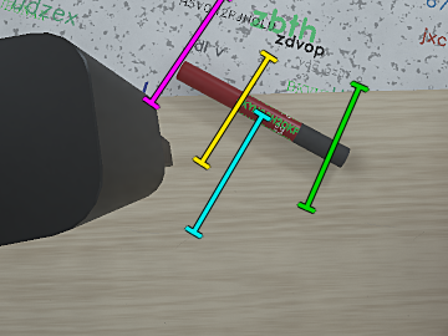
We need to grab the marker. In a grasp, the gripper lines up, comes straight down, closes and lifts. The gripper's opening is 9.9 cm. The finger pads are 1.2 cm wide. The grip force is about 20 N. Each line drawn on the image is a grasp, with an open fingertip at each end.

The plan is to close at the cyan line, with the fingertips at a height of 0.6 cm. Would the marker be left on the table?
Yes.
